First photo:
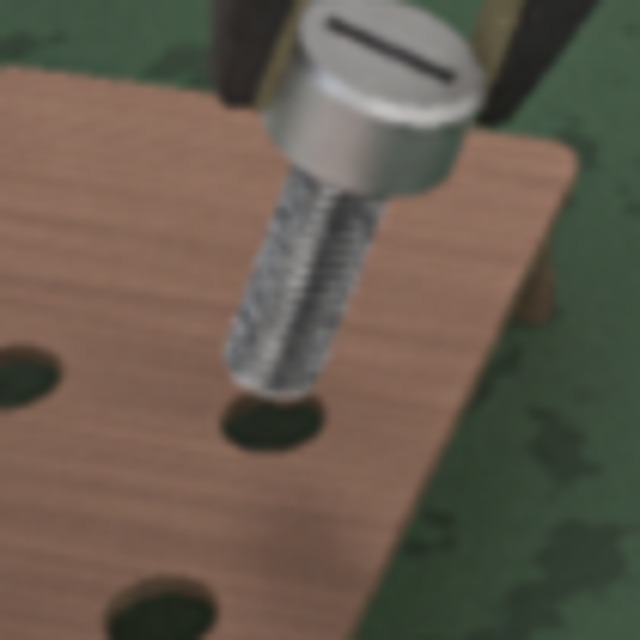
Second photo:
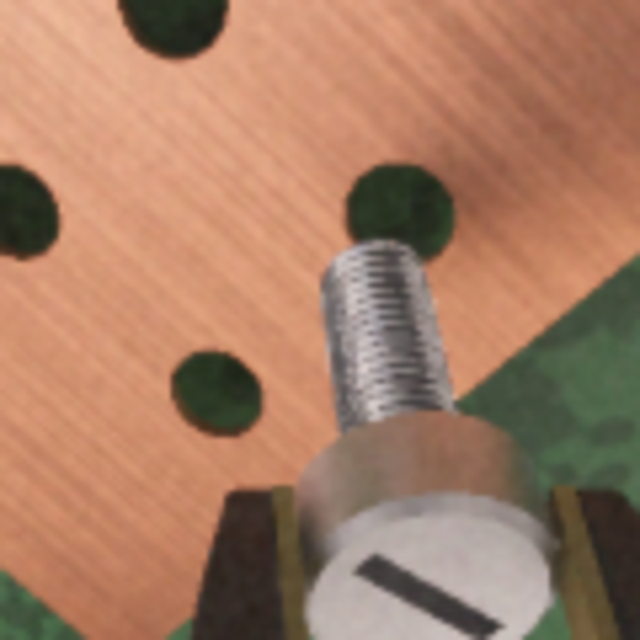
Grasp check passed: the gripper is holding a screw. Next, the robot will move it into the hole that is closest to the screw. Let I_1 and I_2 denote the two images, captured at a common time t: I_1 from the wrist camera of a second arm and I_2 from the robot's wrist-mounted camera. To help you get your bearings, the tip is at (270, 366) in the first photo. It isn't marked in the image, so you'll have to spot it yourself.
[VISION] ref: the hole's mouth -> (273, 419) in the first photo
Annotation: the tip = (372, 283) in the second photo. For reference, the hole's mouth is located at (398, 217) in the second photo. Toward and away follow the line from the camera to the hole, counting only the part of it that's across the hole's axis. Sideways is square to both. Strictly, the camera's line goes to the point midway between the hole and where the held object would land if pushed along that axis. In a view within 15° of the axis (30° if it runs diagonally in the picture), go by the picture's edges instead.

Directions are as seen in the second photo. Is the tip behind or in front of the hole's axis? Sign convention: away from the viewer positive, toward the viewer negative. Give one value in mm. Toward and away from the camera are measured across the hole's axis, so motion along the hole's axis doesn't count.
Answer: 2.5
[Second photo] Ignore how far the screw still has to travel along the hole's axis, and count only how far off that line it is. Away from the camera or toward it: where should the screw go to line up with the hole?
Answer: Toward it
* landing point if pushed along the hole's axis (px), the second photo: (393, 243)
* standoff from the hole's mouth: 8.9 mm
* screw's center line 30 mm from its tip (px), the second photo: (413, 509)
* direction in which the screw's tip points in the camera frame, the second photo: [0.00, -0.73, 0.69]
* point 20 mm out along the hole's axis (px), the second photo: (348, 311)
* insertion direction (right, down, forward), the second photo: [0.34, -0.59, 0.73]
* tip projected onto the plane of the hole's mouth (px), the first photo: (278, 435)
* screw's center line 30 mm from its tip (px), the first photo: (359, 130)
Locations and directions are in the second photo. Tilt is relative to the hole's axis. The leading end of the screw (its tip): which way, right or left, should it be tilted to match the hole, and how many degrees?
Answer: Right, 21°
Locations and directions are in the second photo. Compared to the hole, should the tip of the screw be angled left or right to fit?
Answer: Right.
